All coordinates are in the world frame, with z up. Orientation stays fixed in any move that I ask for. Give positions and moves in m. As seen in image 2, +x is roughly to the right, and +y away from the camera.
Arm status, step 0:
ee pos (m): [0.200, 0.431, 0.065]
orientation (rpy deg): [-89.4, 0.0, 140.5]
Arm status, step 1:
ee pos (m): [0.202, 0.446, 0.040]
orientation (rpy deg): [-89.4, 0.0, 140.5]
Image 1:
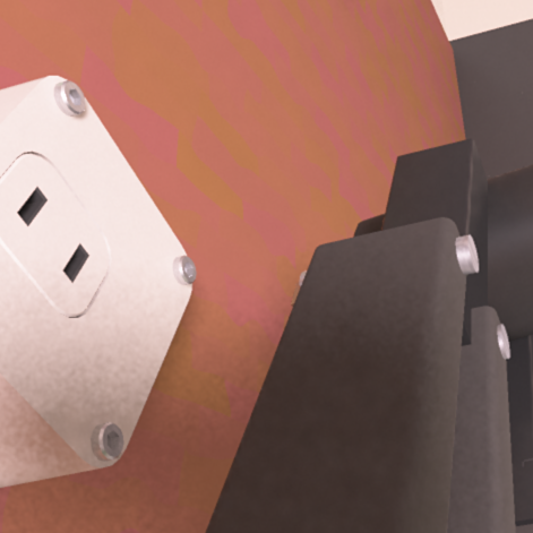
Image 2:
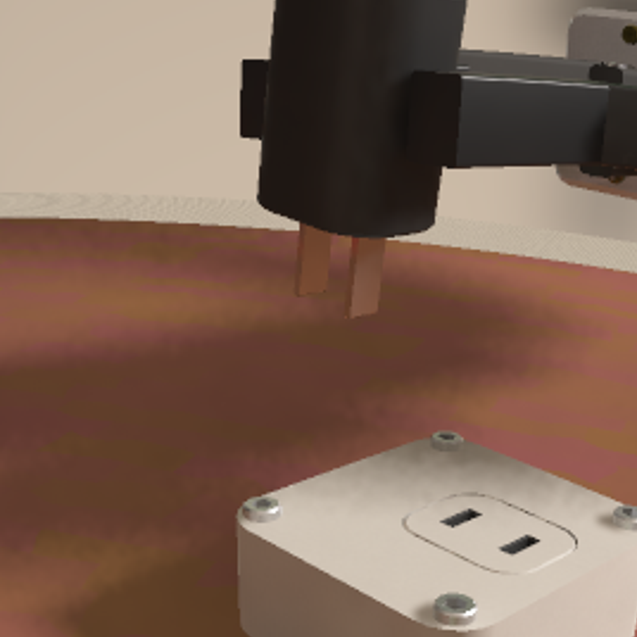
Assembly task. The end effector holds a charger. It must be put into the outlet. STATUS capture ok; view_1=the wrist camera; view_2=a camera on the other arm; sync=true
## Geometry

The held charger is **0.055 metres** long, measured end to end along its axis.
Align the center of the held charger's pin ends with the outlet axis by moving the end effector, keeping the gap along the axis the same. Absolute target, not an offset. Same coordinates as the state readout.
[0.231, 0.428, 0.040]

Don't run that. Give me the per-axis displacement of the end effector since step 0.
[0.002, 0.015, -0.025]

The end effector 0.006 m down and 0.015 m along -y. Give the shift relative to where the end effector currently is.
[0.000, -0.015, -0.006]
